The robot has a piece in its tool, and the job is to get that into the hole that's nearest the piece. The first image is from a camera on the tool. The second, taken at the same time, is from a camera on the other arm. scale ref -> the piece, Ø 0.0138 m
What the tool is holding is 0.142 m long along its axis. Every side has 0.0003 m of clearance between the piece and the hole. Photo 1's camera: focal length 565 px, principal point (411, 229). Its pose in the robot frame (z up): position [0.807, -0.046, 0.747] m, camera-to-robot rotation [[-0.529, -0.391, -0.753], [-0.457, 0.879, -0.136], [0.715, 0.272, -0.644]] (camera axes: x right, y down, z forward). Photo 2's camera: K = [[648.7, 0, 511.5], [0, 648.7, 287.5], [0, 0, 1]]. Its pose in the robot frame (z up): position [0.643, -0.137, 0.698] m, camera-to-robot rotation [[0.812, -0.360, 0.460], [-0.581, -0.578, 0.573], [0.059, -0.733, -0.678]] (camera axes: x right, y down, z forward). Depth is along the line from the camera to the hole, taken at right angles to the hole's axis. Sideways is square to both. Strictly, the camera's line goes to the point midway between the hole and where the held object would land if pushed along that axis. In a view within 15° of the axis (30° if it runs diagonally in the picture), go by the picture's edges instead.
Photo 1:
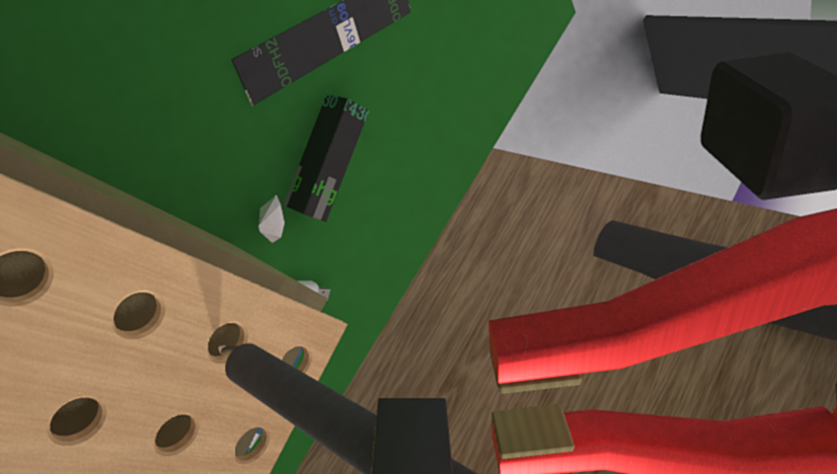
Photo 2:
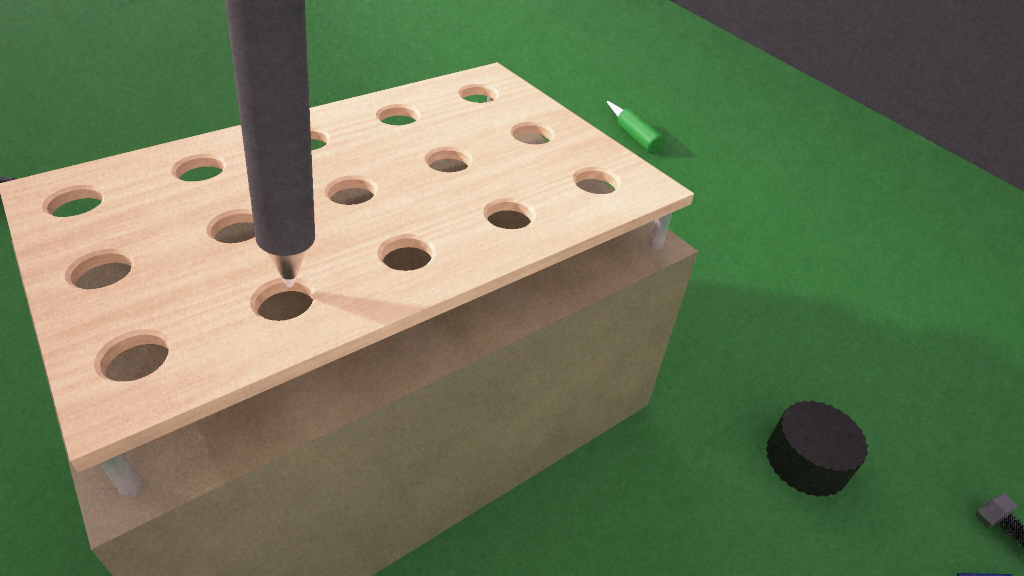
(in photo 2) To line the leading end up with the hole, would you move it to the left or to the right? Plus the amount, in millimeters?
2.3 mm left
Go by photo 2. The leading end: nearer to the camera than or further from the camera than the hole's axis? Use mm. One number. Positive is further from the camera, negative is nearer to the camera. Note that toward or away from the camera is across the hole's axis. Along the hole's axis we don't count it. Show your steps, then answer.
Photo 2: leading end at (289, 285), hole at (283, 298)
Photo 1: leading end at (220, 347), hole at (227, 342)
Let g be the gap along the axis, d the offset away from photo 2's camera, and s the offset to the right in photo 2
s ≈ 2.3 mm
In photo 2 it looks 2.8 mm out along the axis: 0.74 g + 0.67 d - 0.01 s = 2.8
In photo 1 it looks 3.0 mm across the axis (down is positive): 1.0 d + 0.06 s = 3.0
Solving: g = 1.2 mm, d = 2.9 mm
So: 2.9
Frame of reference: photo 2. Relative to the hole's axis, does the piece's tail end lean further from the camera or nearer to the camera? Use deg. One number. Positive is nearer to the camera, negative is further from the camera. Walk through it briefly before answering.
If it were straight, the piece would be seen about 49° from end-on
It's seen about 45° from end-on
Its tail end leans 49 - 45 = 4° nearer to the camera, so its leading end points further from the camera
So: 4
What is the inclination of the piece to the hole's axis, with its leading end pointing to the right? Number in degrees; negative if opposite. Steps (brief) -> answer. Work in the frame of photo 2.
Leading end at (289, 285)
50 mm back along its center line: (275, 116)
If it were straight, that would be at (248, 110)
The difference has a component of 24.3 px to the right
At about 5.03 px/mm, that's 24.3 / 5.03 = 4.8 mm
Its tail end leans asin(4.8 / 50) = 6° that way, so its leading end points to the left
So: -6
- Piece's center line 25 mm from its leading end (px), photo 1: (256, 371)
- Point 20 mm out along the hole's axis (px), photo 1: (257, 366)
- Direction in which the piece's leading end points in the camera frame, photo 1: [-0.71, -0.16, 0.69]
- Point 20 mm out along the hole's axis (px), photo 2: (268, 237)
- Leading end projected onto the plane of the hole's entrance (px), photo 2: (290, 289)
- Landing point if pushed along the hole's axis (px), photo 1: (218, 346)
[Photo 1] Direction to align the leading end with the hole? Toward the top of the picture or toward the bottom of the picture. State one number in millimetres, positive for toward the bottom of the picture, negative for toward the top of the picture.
-3.0
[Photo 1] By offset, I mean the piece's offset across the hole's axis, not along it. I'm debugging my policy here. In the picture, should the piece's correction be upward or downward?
Upward
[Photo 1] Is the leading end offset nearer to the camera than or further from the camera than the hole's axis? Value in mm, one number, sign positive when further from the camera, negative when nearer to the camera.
-2.1
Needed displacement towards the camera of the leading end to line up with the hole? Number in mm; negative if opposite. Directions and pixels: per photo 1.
-2.1
